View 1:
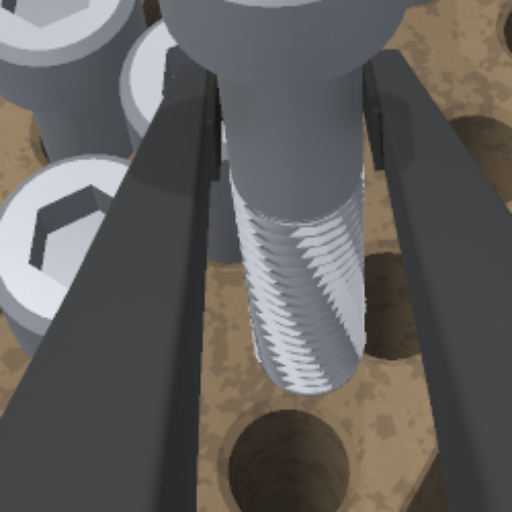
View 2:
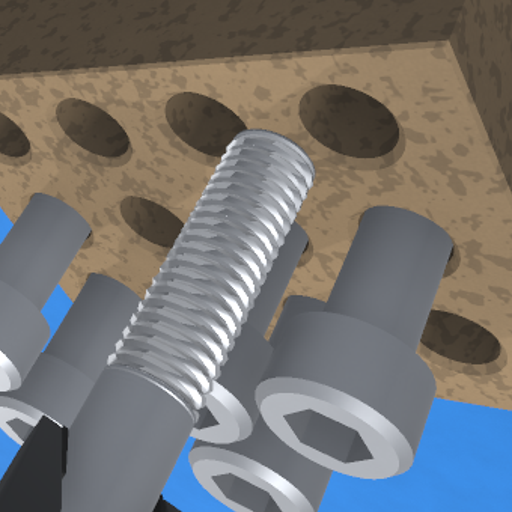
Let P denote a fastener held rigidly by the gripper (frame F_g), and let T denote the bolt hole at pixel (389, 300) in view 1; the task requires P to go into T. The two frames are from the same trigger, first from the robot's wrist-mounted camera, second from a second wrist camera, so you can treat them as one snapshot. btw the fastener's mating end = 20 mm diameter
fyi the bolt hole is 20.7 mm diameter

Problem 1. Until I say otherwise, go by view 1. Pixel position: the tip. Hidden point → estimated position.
[309, 344]
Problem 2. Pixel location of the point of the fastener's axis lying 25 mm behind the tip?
[304, 278]
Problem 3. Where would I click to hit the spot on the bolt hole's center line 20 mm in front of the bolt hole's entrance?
[392, 251]
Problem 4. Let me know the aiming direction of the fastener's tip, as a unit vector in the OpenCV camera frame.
[0.08, 0.68, 0.73]
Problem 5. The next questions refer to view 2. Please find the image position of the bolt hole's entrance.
[203, 131]
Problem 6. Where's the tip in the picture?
[274, 157]
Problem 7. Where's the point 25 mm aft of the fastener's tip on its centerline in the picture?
[226, 247]
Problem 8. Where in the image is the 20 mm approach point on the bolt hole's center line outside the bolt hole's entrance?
[164, 196]
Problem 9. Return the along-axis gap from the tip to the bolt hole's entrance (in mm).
0.5 mm
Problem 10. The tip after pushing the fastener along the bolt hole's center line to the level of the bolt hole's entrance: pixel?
[274, 156]
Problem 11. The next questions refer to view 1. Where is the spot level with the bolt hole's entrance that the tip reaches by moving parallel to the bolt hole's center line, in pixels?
[309, 345]
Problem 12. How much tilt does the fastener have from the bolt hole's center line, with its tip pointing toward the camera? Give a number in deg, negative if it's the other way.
2
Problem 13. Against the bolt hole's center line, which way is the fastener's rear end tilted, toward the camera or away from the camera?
Away
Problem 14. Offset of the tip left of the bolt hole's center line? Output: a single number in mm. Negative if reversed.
14.5
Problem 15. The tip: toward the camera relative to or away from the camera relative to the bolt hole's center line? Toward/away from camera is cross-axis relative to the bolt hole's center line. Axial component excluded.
Toward
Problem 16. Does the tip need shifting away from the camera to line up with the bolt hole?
Yes
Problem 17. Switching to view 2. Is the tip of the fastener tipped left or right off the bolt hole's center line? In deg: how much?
0°
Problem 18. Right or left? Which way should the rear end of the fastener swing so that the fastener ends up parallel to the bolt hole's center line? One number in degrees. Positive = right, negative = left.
0
